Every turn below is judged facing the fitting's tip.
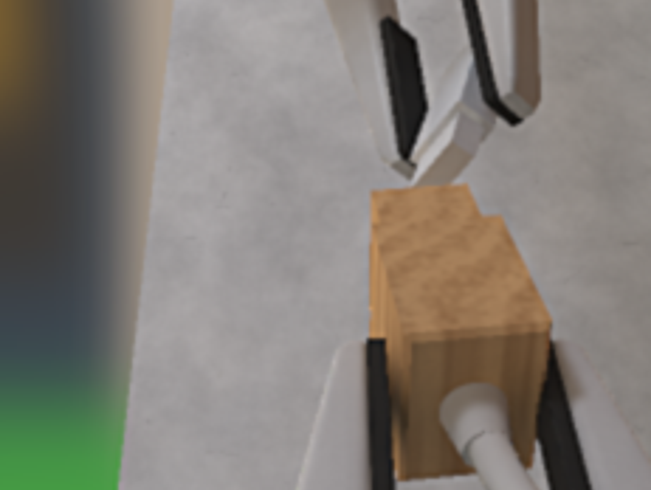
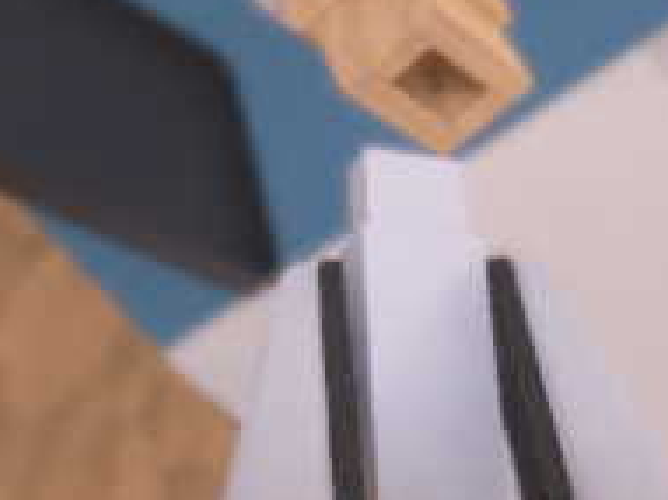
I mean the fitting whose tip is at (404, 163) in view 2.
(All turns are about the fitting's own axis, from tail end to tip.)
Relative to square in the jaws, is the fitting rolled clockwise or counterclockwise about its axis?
counterclockwise
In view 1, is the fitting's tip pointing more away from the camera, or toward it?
toward
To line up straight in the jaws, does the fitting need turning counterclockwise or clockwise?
clockwise
